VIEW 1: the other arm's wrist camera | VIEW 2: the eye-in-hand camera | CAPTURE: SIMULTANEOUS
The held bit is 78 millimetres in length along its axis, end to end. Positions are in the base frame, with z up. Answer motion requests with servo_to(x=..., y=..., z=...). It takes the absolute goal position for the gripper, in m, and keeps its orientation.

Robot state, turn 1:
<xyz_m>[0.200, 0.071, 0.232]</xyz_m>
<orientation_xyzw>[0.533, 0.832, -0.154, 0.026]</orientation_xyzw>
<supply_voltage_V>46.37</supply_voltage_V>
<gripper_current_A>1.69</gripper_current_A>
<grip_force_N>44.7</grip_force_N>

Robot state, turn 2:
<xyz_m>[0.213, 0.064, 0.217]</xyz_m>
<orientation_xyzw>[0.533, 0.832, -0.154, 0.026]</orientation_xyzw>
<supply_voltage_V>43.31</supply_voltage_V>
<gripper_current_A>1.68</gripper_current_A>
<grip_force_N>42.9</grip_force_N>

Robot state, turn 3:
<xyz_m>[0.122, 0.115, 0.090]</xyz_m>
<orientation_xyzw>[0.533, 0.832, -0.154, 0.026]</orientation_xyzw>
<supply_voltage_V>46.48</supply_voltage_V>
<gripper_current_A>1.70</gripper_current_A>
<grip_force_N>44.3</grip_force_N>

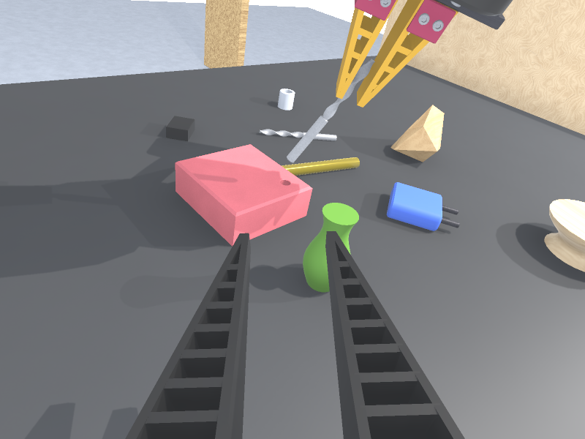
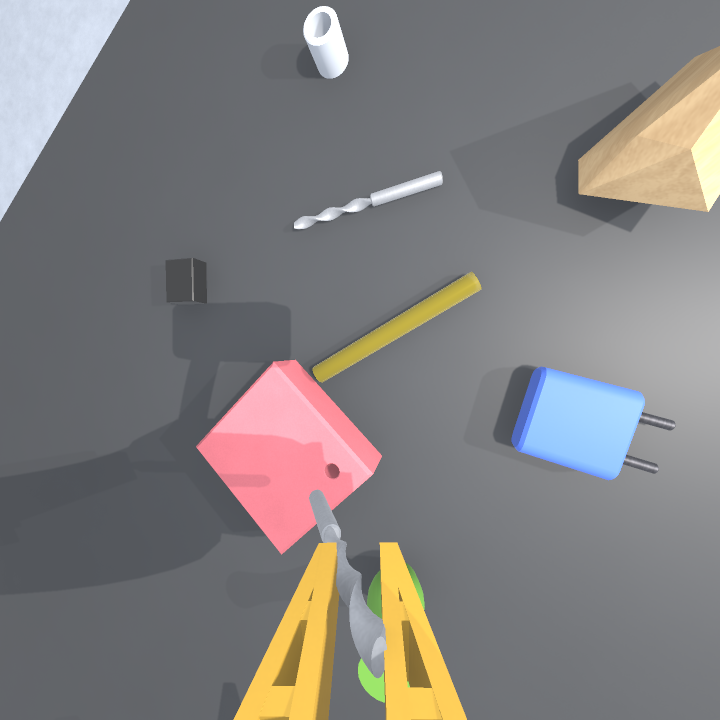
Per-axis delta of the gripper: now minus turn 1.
[-0.078, 0.044, -0.142]
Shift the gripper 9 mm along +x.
servo_to(x=0.131, y=0.115, z=0.090)
